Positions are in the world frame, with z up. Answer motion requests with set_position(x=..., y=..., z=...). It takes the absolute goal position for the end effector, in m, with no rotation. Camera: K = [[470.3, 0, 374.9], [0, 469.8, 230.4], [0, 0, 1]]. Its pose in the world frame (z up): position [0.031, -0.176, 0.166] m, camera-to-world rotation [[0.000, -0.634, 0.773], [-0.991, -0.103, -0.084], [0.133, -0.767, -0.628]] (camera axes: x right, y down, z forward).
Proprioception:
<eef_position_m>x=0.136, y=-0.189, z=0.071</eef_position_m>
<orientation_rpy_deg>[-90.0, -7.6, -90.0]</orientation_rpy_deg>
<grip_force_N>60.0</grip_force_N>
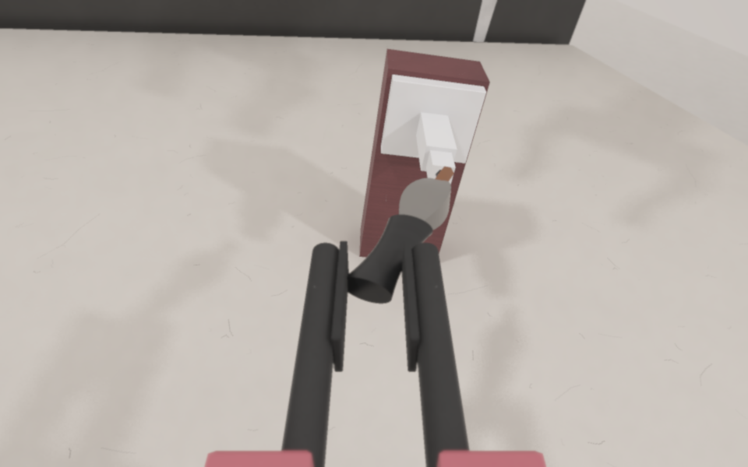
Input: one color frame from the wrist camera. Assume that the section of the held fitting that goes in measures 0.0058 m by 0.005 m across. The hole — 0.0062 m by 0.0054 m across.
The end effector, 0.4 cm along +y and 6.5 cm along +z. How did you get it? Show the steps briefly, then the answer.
Now at x=0.136, y=-0.189, z=0.071
Move by x=0.000, y=0.004, z=0.065
x: 0.136 + 0.000 = 0.136
y: -0.189 + 0.004 = -0.185
z: 0.071 + 0.065 = 0.136
Final answer: set_position(x=0.136, y=-0.185, z=0.136)
